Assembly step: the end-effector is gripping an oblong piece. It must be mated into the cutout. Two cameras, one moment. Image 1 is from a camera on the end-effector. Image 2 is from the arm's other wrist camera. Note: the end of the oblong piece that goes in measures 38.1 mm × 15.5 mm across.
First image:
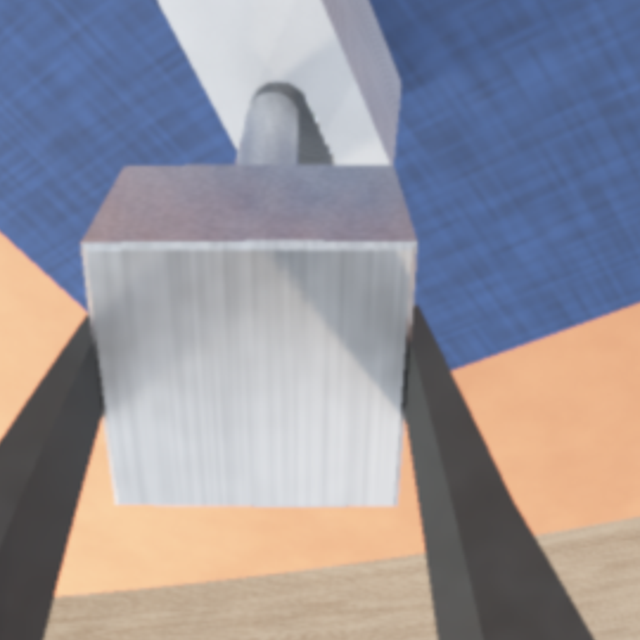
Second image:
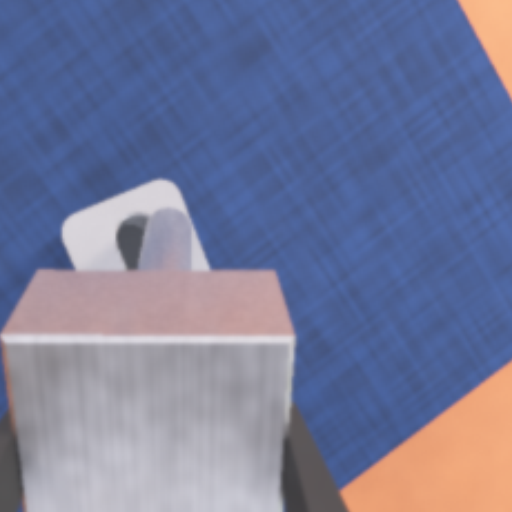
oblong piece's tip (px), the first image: (272,152)
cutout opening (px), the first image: (294,135)
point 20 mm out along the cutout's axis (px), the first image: (284,173)
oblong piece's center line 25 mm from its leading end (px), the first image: (269,179)
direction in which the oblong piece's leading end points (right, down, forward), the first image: [-0.01, -0.50, 0.87]
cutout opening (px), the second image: (151,268)
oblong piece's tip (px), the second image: (169,263)
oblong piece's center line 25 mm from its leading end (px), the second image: (167,286)
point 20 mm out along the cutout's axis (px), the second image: (156,267)
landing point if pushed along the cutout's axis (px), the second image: (166,263)
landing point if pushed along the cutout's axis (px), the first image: (276,139)
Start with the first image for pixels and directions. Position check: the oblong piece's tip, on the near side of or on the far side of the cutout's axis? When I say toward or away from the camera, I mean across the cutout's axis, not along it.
far side
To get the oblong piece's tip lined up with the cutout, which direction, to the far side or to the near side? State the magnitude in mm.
near side, 3.0 mm
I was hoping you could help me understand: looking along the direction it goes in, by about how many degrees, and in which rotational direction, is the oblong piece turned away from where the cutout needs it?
21.2° clockwise
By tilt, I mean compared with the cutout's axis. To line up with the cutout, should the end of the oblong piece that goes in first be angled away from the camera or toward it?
toward
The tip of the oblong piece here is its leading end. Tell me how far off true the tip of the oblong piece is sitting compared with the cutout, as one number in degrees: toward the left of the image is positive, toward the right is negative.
3.4°
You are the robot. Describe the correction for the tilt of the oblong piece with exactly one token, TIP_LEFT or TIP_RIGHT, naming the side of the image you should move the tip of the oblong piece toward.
TIP_RIGHT
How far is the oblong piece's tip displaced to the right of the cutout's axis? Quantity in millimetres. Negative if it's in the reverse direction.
-5.1
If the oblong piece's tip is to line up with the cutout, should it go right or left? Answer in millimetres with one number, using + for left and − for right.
-5.1
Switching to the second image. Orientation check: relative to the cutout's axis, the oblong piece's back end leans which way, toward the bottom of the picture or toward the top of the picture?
down
